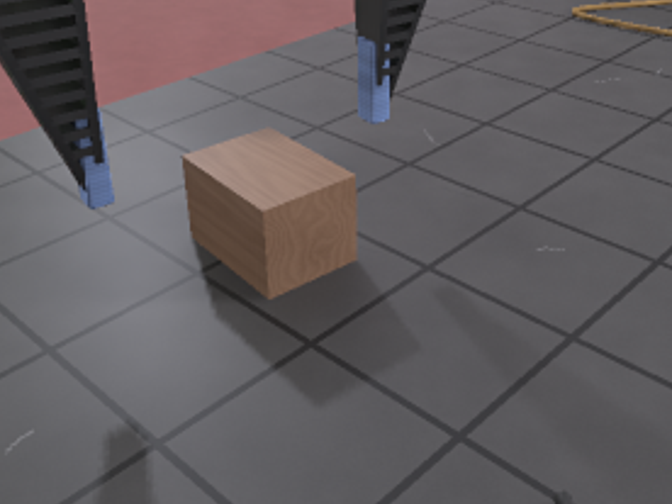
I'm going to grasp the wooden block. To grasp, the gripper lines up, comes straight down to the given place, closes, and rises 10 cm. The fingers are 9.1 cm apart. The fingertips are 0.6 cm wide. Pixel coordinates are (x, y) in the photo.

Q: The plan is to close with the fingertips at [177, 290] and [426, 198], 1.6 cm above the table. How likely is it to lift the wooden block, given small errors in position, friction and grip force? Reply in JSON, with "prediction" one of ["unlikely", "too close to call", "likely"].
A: {"prediction": "too close to call"}
